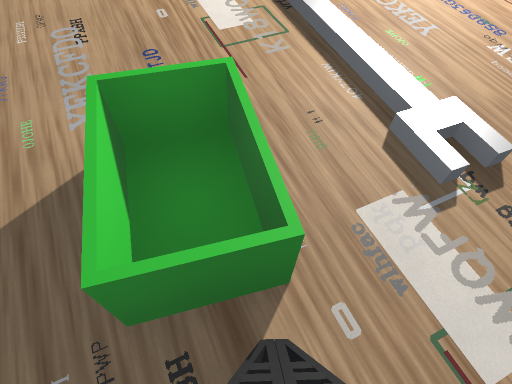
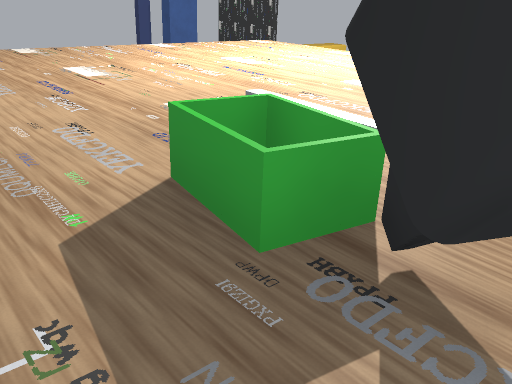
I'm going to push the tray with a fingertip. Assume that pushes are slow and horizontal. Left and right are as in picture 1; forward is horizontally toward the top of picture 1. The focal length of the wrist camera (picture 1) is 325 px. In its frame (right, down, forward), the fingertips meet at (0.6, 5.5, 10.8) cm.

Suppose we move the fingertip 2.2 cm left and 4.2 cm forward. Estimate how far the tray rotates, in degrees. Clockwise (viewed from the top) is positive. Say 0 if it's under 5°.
0

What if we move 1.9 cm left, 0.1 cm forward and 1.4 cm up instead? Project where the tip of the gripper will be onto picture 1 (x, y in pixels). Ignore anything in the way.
(213, 346)

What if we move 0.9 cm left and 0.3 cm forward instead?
(246, 348)

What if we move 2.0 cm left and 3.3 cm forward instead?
(218, 263)
